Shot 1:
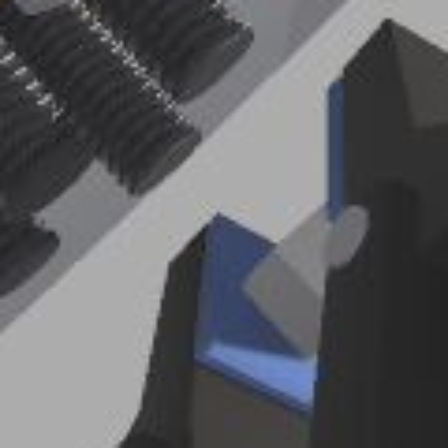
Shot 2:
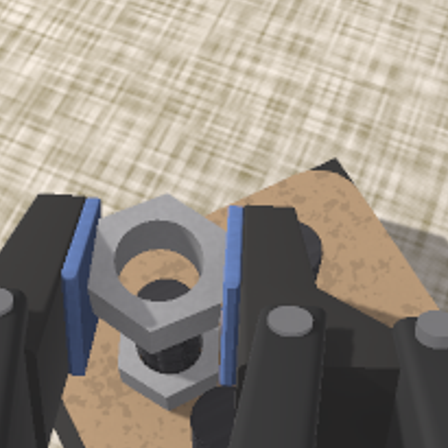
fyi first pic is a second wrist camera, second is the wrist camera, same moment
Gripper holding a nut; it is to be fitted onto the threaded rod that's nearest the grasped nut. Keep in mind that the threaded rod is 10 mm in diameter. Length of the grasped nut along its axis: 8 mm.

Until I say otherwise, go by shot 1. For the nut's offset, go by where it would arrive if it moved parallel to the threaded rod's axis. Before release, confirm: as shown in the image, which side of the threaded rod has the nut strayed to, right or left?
Left

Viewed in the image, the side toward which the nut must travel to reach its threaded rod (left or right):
Right

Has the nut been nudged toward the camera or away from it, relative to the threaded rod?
Toward it

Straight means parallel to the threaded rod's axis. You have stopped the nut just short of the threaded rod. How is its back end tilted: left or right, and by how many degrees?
Left, 2°

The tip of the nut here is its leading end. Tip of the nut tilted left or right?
Right

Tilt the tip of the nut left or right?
Left
